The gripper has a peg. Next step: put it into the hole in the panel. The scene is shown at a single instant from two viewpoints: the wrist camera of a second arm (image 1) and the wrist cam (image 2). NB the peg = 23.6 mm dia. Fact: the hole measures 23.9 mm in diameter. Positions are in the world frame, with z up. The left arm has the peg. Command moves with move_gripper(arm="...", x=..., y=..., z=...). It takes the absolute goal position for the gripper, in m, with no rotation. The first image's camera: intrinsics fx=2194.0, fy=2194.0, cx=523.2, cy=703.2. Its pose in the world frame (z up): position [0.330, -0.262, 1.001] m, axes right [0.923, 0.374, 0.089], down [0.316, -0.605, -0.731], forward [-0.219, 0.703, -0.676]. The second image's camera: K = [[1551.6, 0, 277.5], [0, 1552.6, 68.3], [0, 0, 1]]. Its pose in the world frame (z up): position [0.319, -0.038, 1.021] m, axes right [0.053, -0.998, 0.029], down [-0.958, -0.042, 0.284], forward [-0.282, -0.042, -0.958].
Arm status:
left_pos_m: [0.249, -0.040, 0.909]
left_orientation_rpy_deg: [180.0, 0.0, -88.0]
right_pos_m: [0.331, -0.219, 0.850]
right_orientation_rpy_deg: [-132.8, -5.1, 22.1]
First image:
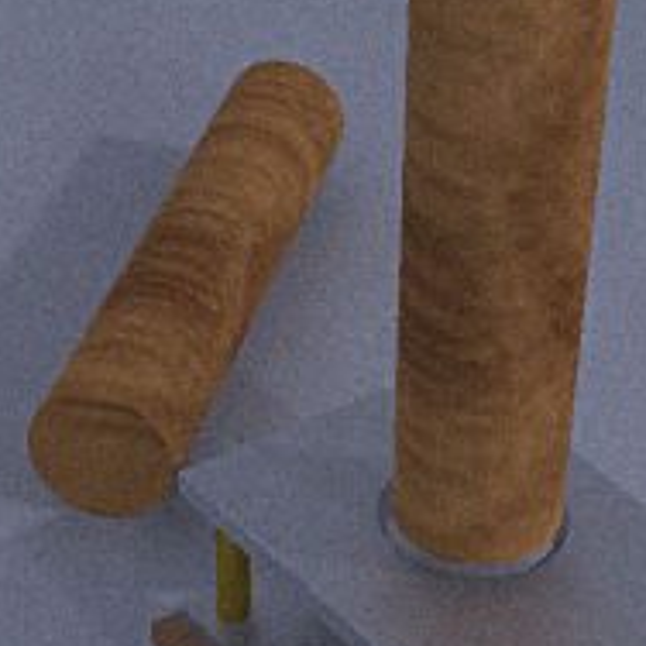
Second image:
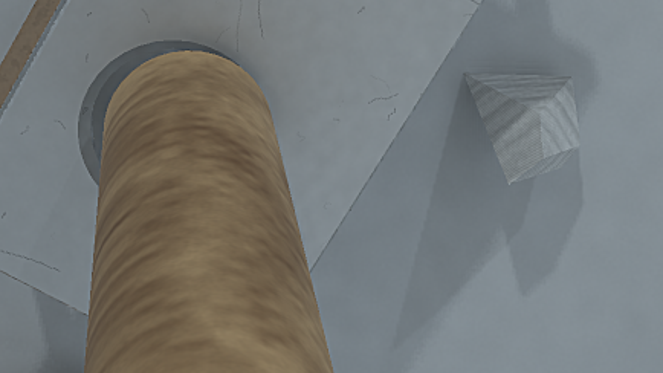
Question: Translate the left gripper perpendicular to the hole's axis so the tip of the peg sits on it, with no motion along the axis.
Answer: move_gripper(arm="left", x=0.248, y=-0.038, z=0.909)
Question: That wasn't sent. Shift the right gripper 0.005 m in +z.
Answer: move_gripper(arm="right", x=0.331, y=-0.219, z=0.855)
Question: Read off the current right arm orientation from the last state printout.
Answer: [-132.8, -5.1, 22.1]
